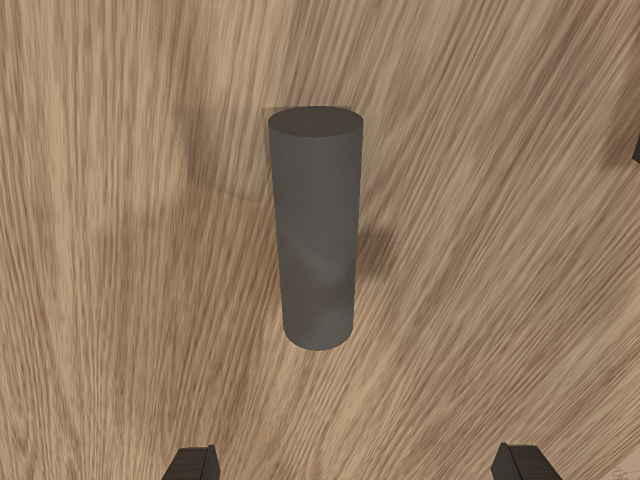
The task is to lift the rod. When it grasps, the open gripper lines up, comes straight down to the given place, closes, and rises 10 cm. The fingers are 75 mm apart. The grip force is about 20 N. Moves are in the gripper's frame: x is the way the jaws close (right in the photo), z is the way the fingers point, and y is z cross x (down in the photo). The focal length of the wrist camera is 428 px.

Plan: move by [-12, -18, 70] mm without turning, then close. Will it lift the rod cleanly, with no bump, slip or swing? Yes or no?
No
